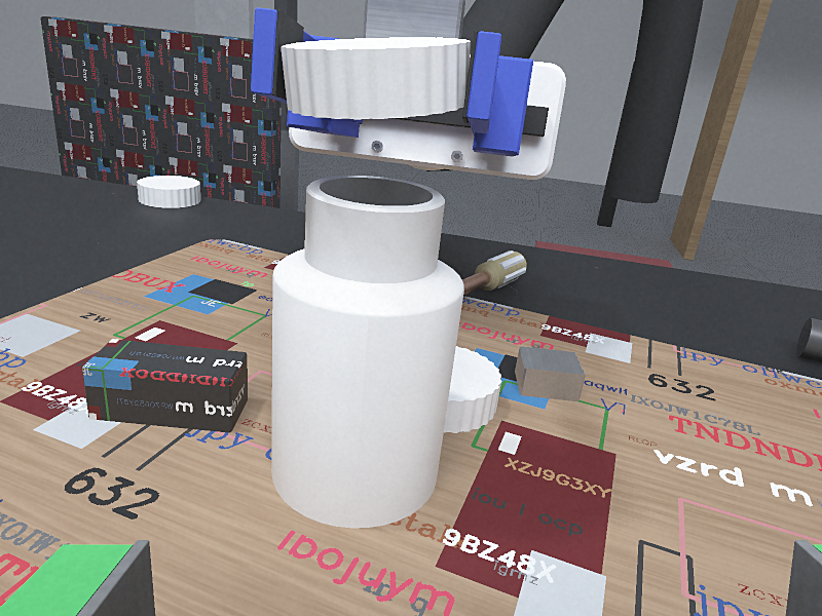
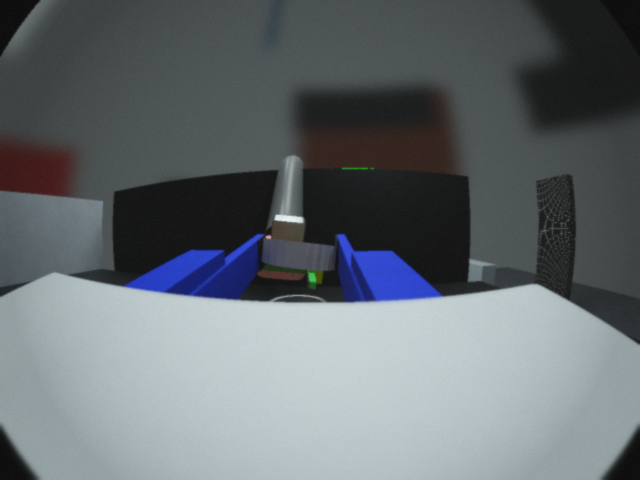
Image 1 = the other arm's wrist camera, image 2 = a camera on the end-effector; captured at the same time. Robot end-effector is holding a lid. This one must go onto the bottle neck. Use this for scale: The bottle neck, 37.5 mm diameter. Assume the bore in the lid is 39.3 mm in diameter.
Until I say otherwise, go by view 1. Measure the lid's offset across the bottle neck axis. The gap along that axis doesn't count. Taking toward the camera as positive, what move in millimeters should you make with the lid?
-5 mm
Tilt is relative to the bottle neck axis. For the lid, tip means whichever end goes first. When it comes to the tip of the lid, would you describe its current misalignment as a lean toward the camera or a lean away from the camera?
Away
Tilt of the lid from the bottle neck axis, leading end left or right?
Right
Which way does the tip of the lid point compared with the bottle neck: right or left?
Right
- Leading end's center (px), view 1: (378, 103)
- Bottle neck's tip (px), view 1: (376, 190)
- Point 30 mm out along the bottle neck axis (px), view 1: (385, 72)
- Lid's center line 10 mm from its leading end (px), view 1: (376, 60)
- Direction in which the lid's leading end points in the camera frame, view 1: [0.02, 0.89, 0.45]
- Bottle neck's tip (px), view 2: (297, 303)
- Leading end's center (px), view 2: (297, 264)
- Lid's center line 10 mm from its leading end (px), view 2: (299, 248)
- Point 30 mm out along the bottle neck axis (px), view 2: (296, 254)
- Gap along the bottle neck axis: 23 mm
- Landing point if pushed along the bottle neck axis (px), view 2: (298, 300)
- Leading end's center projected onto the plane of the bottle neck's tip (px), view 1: (372, 194)
